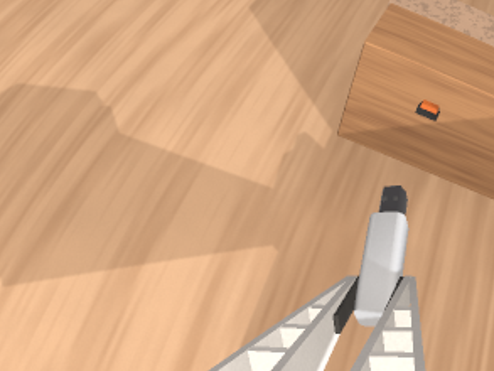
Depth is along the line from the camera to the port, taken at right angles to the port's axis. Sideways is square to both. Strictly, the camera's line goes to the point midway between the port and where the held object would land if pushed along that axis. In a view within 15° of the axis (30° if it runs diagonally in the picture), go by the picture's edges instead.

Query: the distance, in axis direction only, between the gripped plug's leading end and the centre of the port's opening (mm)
39 mm

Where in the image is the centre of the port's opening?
[428, 110]

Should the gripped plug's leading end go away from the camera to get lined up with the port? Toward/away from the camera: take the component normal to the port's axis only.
No

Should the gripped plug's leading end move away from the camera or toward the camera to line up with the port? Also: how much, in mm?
Toward, 5 mm

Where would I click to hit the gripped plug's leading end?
[394, 192]

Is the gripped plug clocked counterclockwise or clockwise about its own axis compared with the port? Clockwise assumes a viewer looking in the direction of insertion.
Counterclockwise

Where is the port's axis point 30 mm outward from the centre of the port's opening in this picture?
[406, 164]

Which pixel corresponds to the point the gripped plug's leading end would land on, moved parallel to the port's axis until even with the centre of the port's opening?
[424, 119]

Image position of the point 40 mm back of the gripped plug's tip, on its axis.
[378, 298]

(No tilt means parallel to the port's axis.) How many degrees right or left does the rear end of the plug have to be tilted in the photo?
9.4° left.
